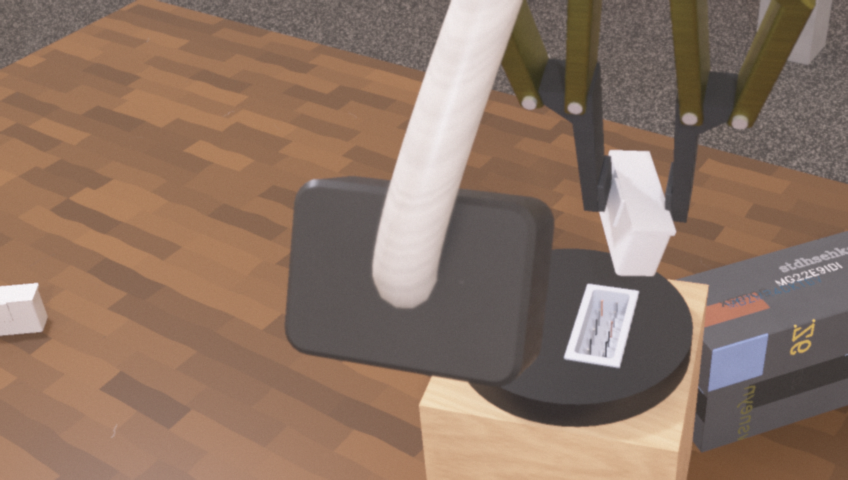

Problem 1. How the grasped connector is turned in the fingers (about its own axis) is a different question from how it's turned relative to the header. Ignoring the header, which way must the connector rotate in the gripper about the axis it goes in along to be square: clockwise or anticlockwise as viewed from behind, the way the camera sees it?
clockwise

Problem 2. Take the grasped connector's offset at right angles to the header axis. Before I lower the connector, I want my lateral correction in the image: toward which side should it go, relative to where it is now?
The left.

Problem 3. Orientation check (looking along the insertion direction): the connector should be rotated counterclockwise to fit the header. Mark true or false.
False

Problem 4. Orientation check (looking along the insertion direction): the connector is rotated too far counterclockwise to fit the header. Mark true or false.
True

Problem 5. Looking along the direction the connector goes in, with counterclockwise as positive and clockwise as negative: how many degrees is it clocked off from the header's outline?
23°

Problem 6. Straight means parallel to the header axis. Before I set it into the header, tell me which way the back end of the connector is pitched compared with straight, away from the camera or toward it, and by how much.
Toward the camera by 9°

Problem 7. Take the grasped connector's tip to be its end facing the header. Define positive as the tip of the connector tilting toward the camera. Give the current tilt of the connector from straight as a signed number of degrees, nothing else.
-9

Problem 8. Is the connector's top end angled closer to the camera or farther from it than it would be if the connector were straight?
It's angled closer to the camera.

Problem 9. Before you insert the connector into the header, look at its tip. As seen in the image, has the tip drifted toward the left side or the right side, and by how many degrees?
The left side, 13 degrees

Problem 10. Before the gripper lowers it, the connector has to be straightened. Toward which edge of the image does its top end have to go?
Left
